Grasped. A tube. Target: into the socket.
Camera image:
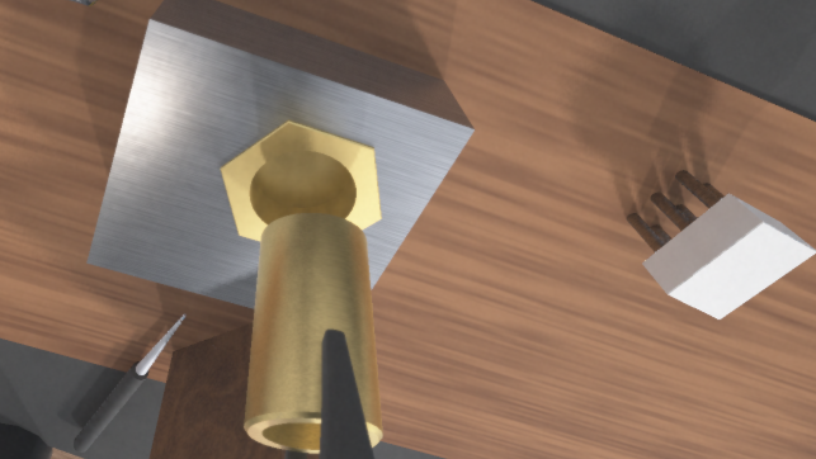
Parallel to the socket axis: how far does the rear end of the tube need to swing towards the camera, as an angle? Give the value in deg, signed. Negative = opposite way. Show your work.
If it were straight, the tube would be seen about 44° from end-on
It's seen about 60° from end-on
Its rear end leans 60 - 44 = 16° farther from the camera, so its tip points closer to the camera
Answer: 16

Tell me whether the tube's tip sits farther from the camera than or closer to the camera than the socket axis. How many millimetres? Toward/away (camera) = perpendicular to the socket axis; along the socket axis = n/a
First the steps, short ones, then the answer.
Tip at [313, 242], socket at [302, 195]
Gap along the axis ≈ 15.1 mm
Pushed straight in, it lands at [311, 208]
Its miss has a component of 13.2 px farther from the camera
Scale that way ≈ 2.49 px/mm
Offset = 13.2 / 2.49 = 5.3 mm
Answer: 5.3 mm farther

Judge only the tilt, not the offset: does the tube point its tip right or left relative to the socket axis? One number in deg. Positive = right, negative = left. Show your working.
Tip at [313, 242]
30 mm back along its center line: [312, 351]
If it were straight, that would be at [318, 334]
The difference has a component of 6.8 px left
At about 4.12 px/mm, that's 6.8 / 4.12 = 1.7 mm
Its rear end leans asin(1.7 / 30) = 3° that way, so its tip points right
Answer: 3

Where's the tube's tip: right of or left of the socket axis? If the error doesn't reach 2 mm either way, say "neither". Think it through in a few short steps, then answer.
Tip at [313, 242], socket at [302, 195]
Gap along the axis ≈ 15.1 mm
Pushed straight in, it lands at [311, 208]
Its miss has a component of 7.8 px right
Scale that way ≈ 3.17 px/mm
Offset = 7.8 / 3.17 = 2.5 mm
Answer: Right

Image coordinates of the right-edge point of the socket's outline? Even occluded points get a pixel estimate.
[356, 193]

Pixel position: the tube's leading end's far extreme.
[315, 268]

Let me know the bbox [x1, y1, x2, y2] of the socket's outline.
[249, 150, 356, 235]

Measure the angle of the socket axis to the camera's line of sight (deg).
39

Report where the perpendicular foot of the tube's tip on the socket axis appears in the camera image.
[304, 229]
